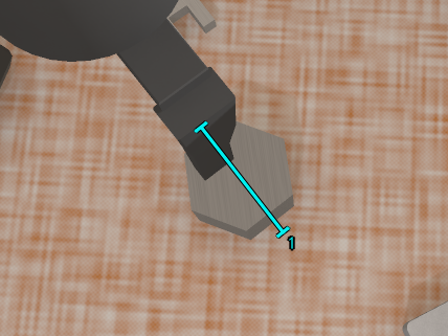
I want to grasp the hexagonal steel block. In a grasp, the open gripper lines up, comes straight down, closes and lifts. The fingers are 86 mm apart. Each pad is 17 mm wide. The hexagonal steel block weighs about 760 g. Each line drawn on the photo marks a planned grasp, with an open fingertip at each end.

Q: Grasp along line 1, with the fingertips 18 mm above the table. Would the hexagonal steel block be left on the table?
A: No
